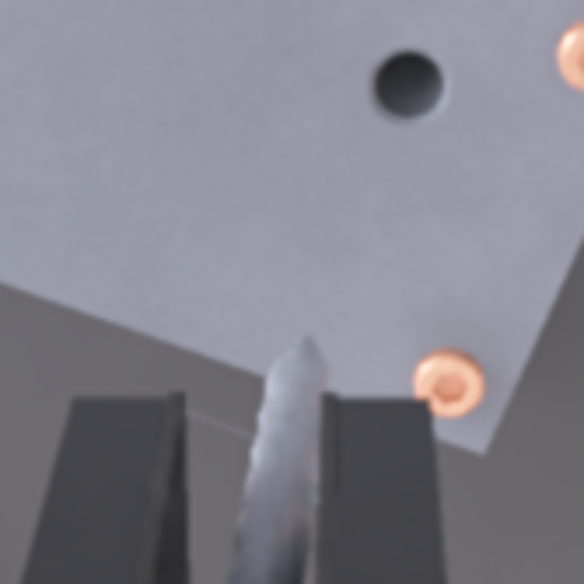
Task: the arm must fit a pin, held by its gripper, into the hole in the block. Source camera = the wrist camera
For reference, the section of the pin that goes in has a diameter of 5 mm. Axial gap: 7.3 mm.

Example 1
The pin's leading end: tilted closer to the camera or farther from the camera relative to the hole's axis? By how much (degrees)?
2 degrees closer
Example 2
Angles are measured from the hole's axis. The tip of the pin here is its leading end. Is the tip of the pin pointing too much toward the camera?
Yes
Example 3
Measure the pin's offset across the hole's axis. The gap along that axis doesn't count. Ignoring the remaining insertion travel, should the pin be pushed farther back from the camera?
No.
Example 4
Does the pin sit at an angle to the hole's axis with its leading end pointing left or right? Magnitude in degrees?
3 degrees right
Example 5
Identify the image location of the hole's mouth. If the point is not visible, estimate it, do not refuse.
(409, 87)
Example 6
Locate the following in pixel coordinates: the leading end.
(307, 339)
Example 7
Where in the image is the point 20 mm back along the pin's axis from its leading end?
(287, 455)
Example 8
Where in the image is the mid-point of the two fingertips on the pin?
(254, 523)
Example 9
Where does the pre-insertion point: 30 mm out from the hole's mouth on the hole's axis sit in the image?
(419, 215)
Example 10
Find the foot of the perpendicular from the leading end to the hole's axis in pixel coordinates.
(411, 114)
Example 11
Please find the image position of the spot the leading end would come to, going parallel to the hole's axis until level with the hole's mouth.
(309, 304)
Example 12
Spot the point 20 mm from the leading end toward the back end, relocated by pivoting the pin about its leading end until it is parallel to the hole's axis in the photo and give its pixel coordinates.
(302, 448)
